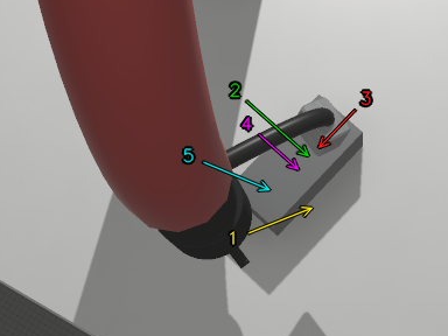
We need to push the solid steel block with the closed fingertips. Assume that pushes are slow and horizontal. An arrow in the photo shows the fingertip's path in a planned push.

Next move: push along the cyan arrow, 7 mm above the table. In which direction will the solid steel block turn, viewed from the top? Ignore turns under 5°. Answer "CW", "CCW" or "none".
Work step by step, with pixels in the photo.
The push goes from (203, 162) to (269, 189).
In the photo, it goes mostly right.
The center of mass is at (298, 165). Projected to the push's height, it's at (299, 169).
The push's line passes below the center of mass.
Pushing right, below the center of mass, turns it counterclockwise.
Answer: CCW
